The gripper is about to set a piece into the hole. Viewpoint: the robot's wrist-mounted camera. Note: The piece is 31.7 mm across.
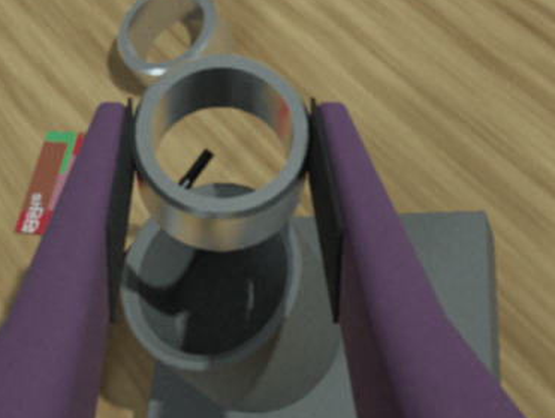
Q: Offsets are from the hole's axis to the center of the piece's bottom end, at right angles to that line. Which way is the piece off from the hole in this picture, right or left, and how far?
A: Right, 13.6 mm
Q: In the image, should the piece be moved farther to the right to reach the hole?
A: No
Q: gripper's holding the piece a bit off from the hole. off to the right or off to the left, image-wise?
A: to the right
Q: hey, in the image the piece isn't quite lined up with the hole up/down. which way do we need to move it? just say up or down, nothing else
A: down
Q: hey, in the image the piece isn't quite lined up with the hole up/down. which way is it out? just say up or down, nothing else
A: up
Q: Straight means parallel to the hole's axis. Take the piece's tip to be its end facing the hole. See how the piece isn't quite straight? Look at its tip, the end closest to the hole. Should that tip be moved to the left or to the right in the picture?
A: Right
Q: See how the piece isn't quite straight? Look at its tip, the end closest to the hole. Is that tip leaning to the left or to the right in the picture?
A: Left
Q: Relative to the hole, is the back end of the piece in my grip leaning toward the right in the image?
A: Yes
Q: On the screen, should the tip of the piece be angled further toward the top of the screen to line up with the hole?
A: No
